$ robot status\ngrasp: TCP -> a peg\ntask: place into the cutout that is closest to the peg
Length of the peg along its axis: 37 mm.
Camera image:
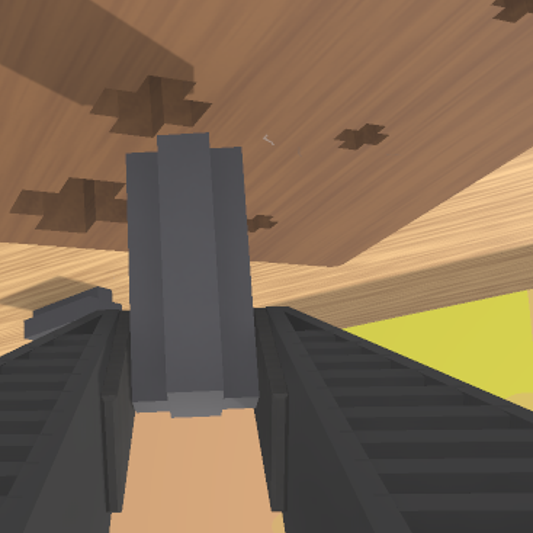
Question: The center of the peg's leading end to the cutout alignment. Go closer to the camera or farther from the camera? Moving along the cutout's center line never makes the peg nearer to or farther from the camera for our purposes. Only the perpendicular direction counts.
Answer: Closer
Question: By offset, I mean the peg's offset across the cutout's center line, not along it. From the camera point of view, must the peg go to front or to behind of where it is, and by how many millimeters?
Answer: To front, 1.9 mm
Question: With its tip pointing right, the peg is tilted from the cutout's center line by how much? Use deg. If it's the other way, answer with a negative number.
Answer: 2
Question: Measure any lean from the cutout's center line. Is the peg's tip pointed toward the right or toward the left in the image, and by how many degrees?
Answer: Toward the right, 2°
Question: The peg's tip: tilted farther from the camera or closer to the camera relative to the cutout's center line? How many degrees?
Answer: 1 deg farther
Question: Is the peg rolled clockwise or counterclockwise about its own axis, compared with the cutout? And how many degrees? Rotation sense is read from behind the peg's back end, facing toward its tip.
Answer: 24 deg counterclockwise
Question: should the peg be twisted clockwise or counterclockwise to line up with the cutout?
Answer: clockwise
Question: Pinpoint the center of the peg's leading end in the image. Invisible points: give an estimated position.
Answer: [183, 161]
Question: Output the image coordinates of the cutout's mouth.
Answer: [150, 108]
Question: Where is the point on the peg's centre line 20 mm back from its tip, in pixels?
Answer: [190, 287]
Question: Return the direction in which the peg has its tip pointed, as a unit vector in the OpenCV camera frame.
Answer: [-0.03, -0.95, 0.31]
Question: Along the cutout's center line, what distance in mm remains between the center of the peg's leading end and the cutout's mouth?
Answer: 8.3 mm
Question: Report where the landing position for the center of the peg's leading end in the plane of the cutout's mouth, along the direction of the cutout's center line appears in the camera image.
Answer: [179, 112]
